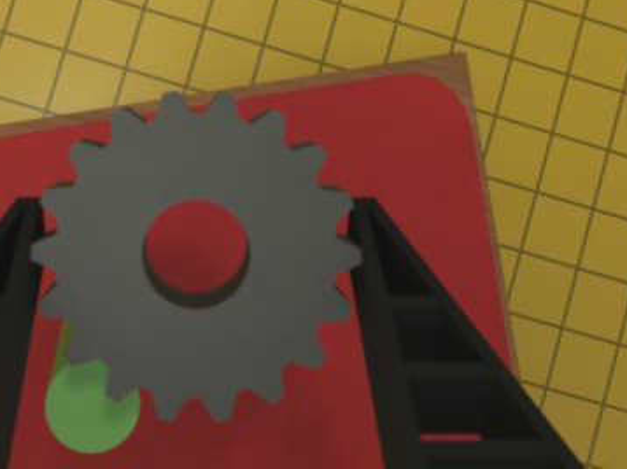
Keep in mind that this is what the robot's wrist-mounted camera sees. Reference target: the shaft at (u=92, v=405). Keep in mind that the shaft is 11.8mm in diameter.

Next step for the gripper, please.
Tilt the held gear's back end 5.0° right, pivoting on its leading end. Shift the held gear 1.27 cm left and 2.06 cm down in the image. Then slide it straight on.

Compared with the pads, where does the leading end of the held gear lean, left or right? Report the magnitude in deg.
0.0°
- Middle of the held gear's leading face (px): (196, 241)
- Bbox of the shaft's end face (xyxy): [45, 357, 139, 452]
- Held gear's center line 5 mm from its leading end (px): (196, 248)
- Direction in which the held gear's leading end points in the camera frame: [0.00, 0.06, 1.00]
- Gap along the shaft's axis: 0.33 cm
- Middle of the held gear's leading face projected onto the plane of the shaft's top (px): (193, 237)
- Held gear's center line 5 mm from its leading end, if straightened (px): (199, 248)
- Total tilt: 5.0°
